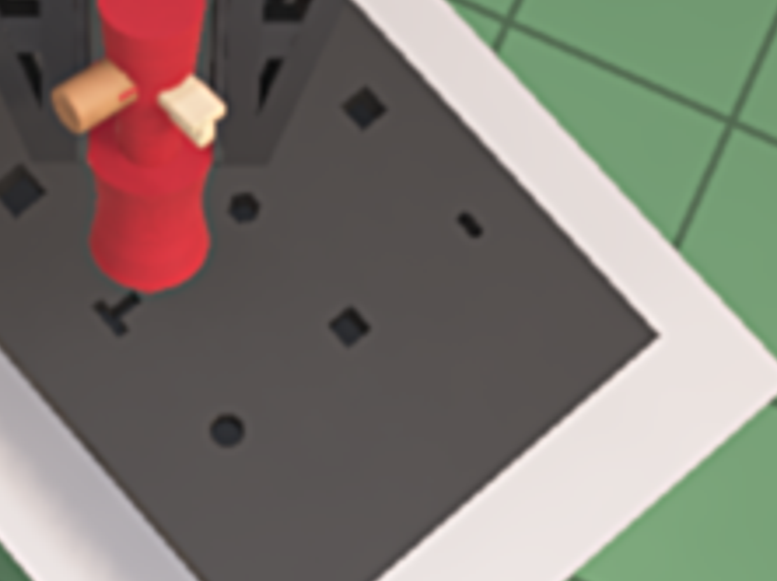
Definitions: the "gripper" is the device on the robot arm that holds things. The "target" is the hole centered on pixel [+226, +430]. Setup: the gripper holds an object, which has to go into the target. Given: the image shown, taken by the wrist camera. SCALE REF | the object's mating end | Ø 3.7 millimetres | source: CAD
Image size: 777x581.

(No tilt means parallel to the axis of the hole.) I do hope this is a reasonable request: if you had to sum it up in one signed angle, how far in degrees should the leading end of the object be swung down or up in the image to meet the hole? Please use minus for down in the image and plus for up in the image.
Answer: +18°

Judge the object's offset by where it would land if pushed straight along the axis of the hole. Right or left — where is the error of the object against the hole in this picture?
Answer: Left

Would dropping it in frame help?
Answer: Yes
